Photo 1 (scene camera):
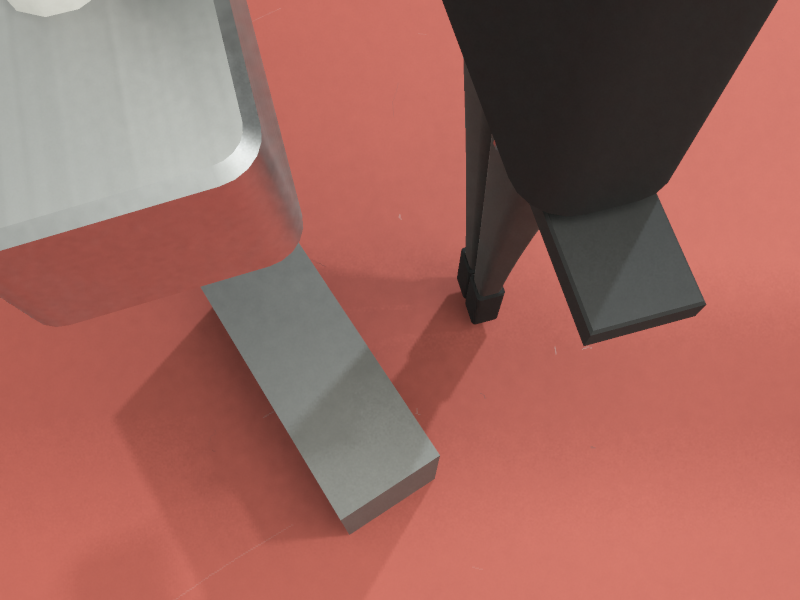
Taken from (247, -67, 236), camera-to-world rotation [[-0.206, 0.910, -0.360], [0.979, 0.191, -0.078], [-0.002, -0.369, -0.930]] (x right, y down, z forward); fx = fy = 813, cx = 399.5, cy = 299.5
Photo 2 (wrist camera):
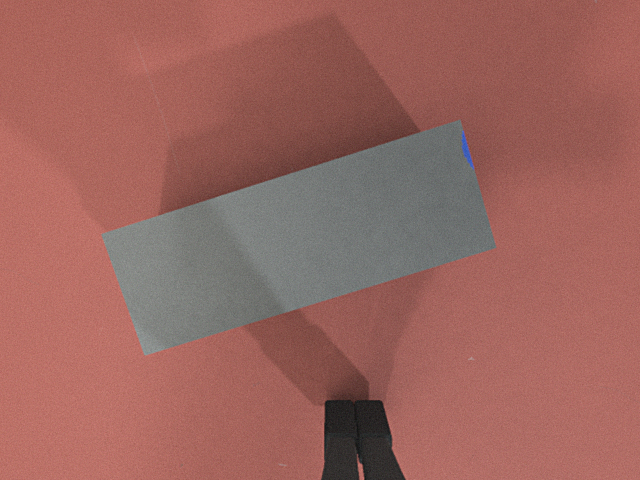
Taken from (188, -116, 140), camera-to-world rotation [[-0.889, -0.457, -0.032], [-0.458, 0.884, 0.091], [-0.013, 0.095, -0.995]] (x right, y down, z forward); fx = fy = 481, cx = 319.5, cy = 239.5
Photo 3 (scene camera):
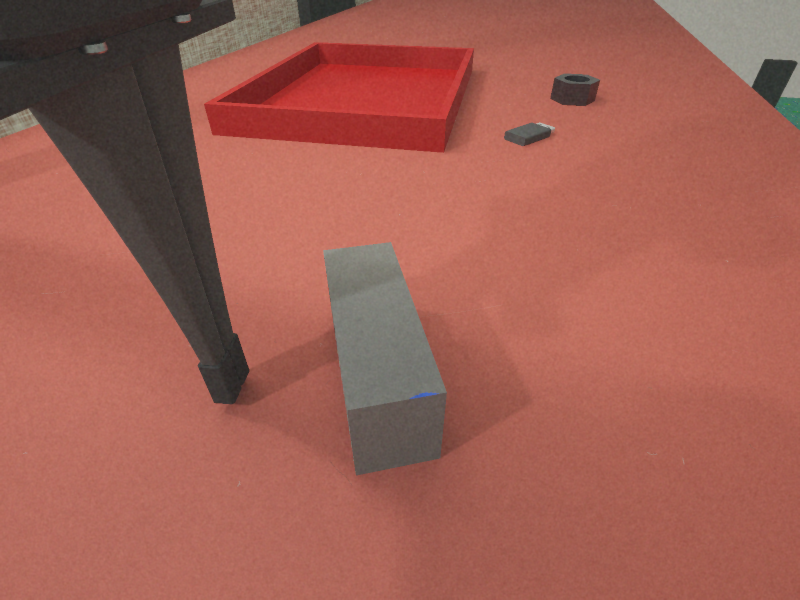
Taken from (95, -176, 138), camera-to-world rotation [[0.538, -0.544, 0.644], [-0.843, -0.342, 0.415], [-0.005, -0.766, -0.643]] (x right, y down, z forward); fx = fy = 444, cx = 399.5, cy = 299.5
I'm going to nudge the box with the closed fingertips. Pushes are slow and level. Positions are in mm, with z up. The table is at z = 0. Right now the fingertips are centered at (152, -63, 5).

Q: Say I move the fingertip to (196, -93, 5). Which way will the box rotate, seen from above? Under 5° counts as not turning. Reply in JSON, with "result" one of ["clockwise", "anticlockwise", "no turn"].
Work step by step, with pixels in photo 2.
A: The push goes from (353, 412) to (264, 254).
In photo 2, it goes mostly up.
The center of mass is at (302, 234). Projected to the push's height, it's at (304, 230).
The push's line passes left of the center of mass.
Pushing up, left of the center of mass, turns it clockwise.
Answer: {"result": "clockwise"}

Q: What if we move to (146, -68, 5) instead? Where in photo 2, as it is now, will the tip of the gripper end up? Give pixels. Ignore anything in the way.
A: (379, 409)

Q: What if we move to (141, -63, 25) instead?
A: (395, 469)
